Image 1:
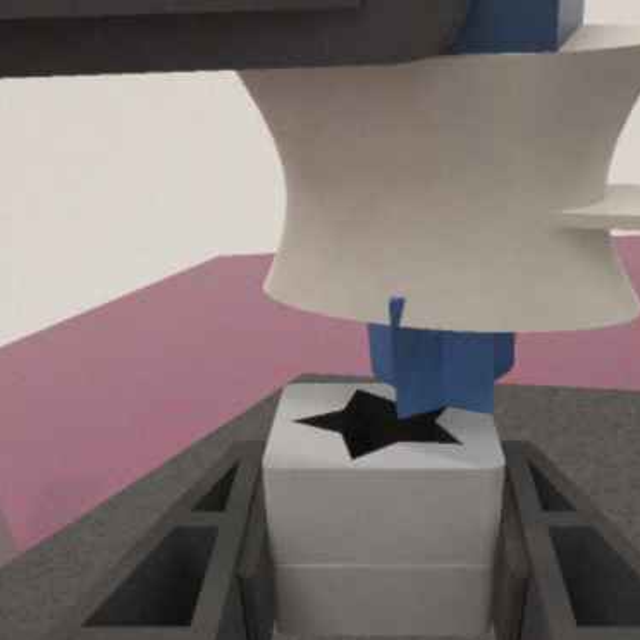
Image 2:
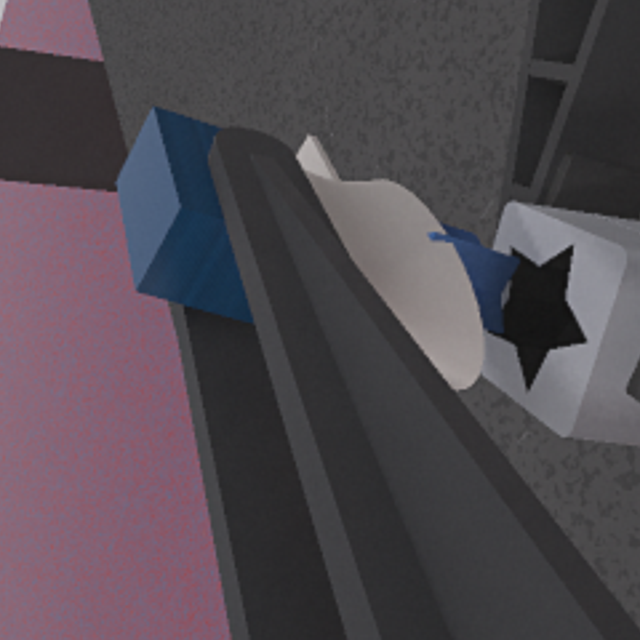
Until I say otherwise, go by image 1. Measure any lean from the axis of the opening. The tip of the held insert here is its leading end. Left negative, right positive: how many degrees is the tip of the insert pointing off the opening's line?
4°
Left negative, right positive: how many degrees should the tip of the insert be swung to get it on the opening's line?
-4°
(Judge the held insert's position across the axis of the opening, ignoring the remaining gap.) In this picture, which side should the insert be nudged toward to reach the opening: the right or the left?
It should be nudged toward the left.
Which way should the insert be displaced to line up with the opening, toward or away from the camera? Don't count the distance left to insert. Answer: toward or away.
toward
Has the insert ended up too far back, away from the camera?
Yes
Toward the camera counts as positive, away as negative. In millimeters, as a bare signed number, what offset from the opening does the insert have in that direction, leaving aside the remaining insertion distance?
-1
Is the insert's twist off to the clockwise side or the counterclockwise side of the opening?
clockwise
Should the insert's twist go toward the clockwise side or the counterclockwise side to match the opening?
counterclockwise
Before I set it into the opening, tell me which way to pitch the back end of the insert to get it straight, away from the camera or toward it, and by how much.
Away from the camera by 9°
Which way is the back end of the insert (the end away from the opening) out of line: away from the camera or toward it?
Toward it
